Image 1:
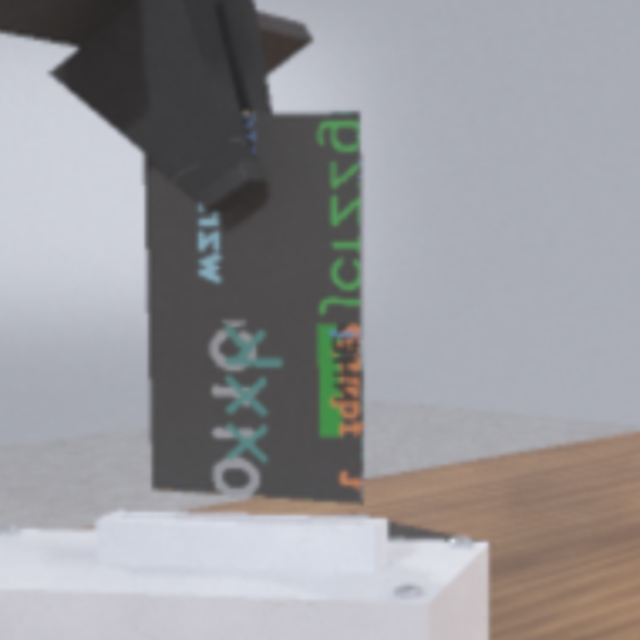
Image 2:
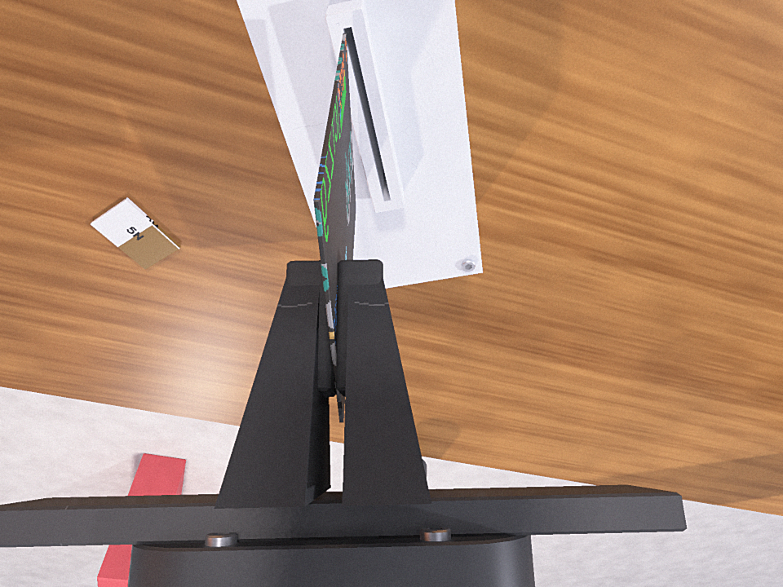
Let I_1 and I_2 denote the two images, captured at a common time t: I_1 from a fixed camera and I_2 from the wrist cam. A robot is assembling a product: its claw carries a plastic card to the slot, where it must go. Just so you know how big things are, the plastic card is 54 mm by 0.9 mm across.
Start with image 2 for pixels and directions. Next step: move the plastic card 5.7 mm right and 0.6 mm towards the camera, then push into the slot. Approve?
No. Twist the plastic card 11° counterclockwise, as seen from its back end. Then make that move, and slide it straight in.
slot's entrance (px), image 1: [242, 518]
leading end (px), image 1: [255, 497]
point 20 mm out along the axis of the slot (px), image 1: [240, 430]
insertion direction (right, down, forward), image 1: [-0.01, 0.99, 0.12]
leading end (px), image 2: [350, 129]
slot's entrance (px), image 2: [369, 124]
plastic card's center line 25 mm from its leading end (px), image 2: [346, 169]
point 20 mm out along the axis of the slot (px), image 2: [368, 154]
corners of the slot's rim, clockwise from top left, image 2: [342, 28], [351, 26], [390, 200], [384, 201]
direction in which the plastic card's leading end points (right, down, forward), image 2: [-0.02, -0.66, 0.75]
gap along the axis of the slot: 3.8 mm
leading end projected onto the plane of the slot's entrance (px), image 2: [350, 124]
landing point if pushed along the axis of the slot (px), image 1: [256, 514]

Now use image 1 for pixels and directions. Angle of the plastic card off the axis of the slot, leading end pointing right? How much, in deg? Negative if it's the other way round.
0

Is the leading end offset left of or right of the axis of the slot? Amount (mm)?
3.0 mm right

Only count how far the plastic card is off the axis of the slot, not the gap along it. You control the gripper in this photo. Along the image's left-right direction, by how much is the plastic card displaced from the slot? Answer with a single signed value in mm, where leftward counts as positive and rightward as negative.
-3.0 mm
